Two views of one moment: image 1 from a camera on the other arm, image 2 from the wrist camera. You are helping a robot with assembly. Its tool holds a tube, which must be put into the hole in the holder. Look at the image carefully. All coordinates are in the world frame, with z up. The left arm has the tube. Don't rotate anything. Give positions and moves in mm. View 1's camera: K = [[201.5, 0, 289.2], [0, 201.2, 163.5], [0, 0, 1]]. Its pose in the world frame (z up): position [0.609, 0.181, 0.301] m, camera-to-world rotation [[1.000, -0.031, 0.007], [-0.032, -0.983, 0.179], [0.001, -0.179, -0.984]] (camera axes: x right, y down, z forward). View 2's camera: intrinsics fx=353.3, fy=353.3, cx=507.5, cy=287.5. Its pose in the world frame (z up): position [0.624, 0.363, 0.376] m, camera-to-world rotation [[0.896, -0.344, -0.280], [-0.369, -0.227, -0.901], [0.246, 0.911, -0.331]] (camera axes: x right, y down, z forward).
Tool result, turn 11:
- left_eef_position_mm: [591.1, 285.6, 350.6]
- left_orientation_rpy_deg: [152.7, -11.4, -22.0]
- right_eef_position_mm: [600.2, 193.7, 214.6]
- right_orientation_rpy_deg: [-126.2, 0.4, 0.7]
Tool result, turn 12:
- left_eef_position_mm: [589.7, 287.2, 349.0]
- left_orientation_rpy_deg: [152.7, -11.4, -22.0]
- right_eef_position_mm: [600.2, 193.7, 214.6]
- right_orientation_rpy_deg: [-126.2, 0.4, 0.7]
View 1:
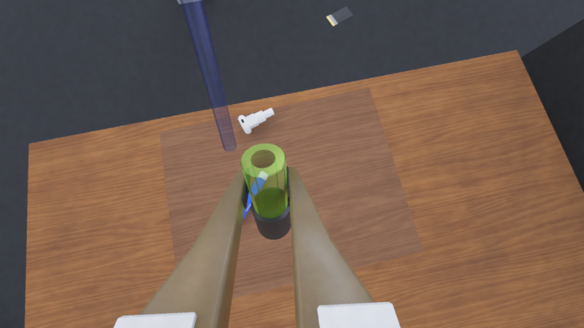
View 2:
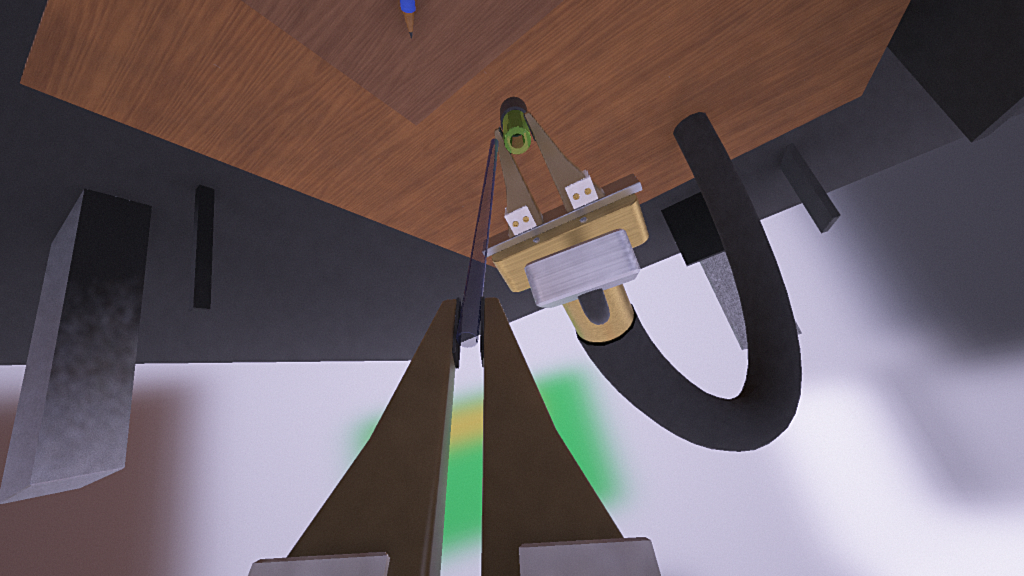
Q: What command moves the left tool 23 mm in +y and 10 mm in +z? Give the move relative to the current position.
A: [0.0, 23.0, 10.0]
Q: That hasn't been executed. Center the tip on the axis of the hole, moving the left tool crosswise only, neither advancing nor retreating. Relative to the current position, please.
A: [12.2, -4.7, 2.7]
